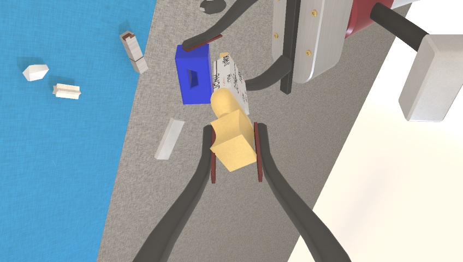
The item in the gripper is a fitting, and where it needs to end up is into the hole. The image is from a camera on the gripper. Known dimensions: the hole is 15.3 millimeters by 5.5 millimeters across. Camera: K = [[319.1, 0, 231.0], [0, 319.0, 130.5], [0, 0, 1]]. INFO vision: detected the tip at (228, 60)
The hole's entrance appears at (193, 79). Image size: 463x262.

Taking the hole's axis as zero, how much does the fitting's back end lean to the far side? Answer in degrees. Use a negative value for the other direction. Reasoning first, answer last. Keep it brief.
Tip at (228, 60)
50 mm back along its center line: (232, 111)
If it were straight, that would be at (230, 116)
The difference has a component of 5.5 px to the near side
At about 1.56 px/mm, that's 5.5 / 1.56 = 3.5 mm
Its back end leans asin(3.5 / 50) = 4° that way, so its tip points to the far side
=> -4
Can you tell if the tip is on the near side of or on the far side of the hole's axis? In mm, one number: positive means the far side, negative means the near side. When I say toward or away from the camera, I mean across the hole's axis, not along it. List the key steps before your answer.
Tip at (228, 60), hole at (193, 79)
Gap along the axis ≈ 8.2 mm
Pushed straight in, it lands at (228, 52)
Its miss has a component of 28.8 px to the near side
Scale that way ≈ 1.34 px/mm
Offset = 28.8 / 1.34 = 21.5 mm
=> -21.5
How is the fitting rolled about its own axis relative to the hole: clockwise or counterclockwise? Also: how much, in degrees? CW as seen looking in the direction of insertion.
Counterclockwise, 27°
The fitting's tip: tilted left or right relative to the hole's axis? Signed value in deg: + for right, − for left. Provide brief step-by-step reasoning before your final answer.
Tip at (228, 60)
50 mm back along its center line: (232, 111)
If it were straight, that would be at (230, 116)
The difference has a component of 1.8 px right
At about 2.07 px/mm, that's 1.8 / 2.07 = 0.9 mm
Its back end leans asin(0.9 / 50) = 1° that way, so its tip points left
=> -1
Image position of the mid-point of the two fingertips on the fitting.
(235, 127)
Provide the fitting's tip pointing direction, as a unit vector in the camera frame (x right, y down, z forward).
[-0.04, -0.66, 0.75]
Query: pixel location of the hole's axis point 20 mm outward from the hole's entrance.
(190, 98)
